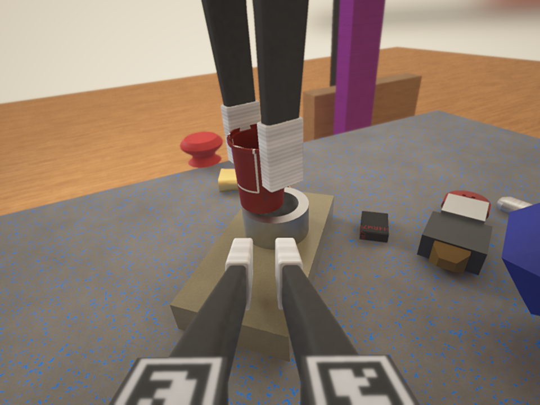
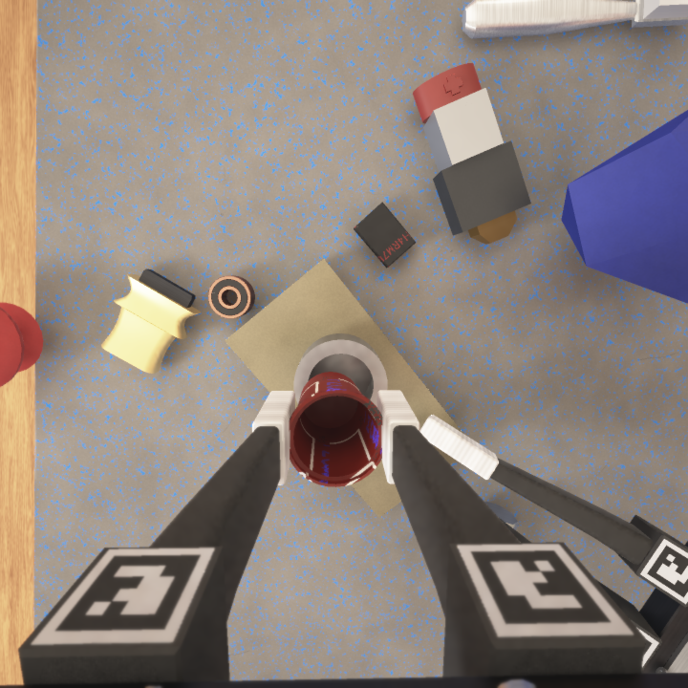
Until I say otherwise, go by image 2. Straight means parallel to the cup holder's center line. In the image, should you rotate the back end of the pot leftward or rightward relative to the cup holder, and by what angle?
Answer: Leftward, 4°
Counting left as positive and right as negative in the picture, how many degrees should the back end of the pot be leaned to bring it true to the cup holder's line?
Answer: 4°
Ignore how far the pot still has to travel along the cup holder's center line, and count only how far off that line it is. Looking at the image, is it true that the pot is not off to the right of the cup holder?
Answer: Yes
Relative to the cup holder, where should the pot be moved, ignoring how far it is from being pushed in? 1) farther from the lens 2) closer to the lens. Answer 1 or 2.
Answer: 2
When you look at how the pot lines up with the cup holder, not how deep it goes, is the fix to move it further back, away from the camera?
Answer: No
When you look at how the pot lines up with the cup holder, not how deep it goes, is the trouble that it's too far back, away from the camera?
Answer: Yes
